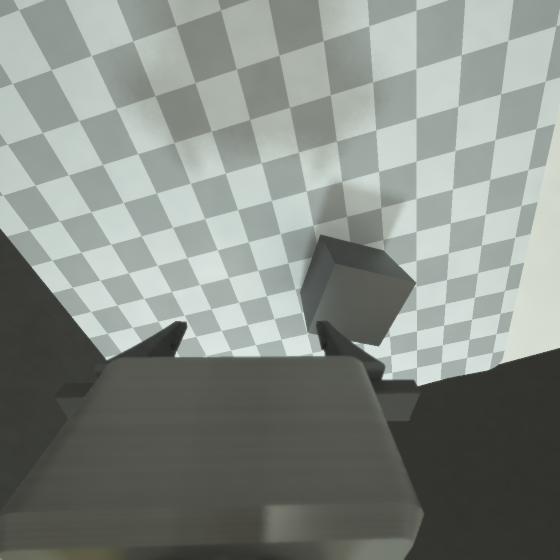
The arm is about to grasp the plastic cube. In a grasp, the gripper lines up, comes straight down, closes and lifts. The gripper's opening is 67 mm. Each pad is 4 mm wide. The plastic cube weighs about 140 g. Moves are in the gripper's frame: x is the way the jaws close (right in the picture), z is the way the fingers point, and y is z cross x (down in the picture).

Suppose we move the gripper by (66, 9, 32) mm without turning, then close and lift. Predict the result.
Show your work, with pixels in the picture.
Open fingertips: (305, 303) and (405, 303)
Their height above the table: 51 mm
Way in: clear.
The fingers overlap it by 3 mm from their tips.
Width at the pads: 55 mm
Once gripped, the pads press on it about 15° from head-on.
Weight: about 140 g
Center of mass: (348, 288), 3 mm horizontally from the middle of where it's gripped
The pads can hold that.
Answer: It's held firmly, and lifts cleanly.

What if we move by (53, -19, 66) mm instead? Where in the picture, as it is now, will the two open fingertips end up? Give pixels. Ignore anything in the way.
(285, 244) and (377, 245)

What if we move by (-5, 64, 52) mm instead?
(212, 346) and (293, 346)
